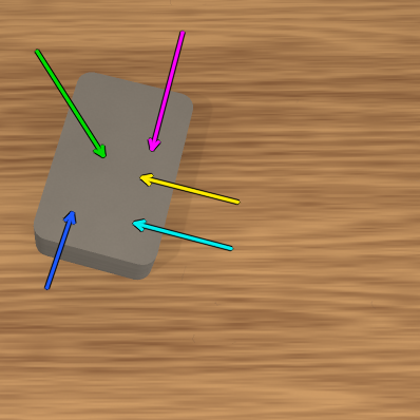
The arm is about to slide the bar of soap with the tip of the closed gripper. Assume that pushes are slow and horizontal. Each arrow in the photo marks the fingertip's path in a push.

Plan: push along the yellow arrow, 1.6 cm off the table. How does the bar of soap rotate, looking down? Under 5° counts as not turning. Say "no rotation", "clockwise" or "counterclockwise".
no rotation
